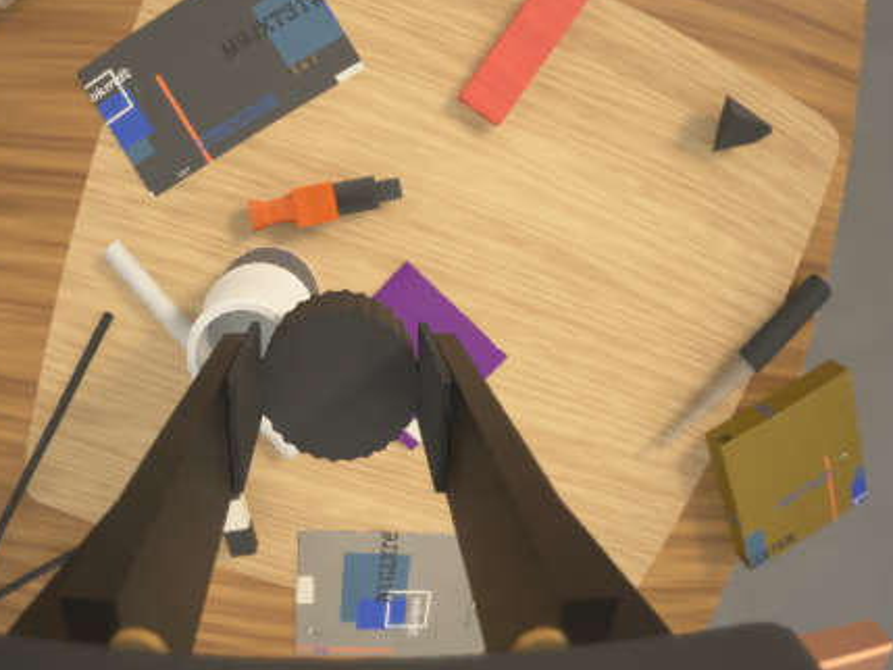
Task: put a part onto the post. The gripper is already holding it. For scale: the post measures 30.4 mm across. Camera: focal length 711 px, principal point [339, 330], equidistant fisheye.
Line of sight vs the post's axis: 20°
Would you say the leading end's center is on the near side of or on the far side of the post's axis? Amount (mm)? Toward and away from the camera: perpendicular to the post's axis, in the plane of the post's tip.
Near side, 5.4 mm
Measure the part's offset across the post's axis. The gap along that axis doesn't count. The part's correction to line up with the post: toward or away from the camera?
Away
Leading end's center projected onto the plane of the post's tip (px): [341, 357]
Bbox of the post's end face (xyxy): [187, 302, 300, 410]
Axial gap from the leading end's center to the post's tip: 3.4 mm
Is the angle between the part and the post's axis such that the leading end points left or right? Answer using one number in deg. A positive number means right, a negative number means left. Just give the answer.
2
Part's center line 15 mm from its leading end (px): [339, 382]
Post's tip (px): [243, 357]
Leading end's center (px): [341, 361]
